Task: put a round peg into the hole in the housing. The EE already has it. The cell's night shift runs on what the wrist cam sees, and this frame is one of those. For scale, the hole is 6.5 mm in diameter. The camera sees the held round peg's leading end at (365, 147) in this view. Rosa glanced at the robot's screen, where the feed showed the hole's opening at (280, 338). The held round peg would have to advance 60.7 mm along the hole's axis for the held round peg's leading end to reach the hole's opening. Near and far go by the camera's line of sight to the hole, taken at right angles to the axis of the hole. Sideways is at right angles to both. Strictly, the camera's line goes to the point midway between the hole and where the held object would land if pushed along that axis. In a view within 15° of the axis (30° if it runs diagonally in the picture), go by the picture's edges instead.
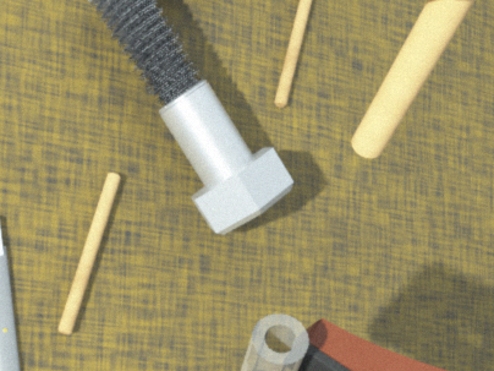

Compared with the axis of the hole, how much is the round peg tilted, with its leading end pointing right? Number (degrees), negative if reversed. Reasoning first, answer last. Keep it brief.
Leading end at (365, 147)
20 mm back along its center line: (426, 43)
If it were straight, that would be at (408, 41)
The difference has a component of 17.3 px right
At about 8.35 px/mm, that's 17.3 / 8.35 = 2.1 mm
Its back end leans asin(2.1 / 20) = 6° that way, so its leading end points left
Answer: -6
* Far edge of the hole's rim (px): (285, 325)
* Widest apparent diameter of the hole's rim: 32 px
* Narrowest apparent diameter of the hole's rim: 28 px
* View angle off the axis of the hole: 28°
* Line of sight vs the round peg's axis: 44°
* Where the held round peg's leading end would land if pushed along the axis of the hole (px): (288, 338)
